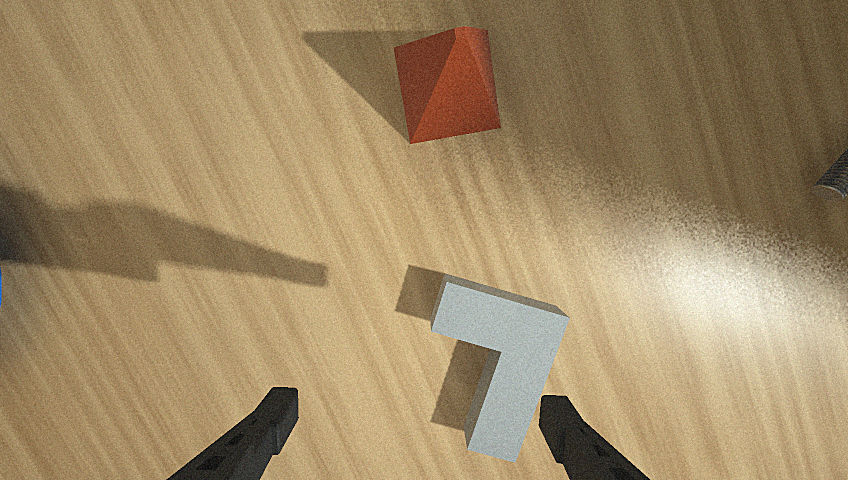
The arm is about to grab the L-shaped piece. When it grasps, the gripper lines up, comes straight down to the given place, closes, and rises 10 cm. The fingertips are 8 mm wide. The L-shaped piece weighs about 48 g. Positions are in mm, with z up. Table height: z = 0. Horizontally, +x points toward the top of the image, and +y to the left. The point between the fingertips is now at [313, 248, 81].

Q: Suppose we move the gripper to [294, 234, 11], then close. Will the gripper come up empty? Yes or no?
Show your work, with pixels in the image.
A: Open fingertips: [378, 351] and [518, 355]
Their height above the table: 11 mm
Way in: a finger hits the L-shaped piece at [523, 371].
Answer: Yes
